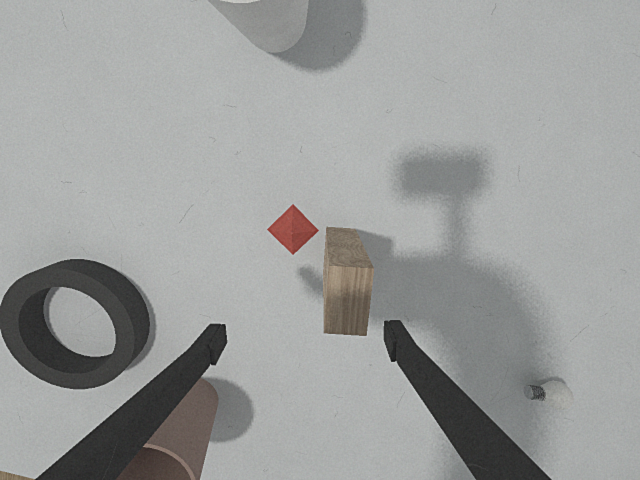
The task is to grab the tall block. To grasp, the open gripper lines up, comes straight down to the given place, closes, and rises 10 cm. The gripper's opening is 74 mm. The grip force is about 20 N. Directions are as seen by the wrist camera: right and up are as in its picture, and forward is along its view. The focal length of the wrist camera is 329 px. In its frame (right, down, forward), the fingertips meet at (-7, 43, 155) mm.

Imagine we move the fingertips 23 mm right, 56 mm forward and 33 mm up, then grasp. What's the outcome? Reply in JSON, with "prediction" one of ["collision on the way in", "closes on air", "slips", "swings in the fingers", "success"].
{"prediction": "success"}
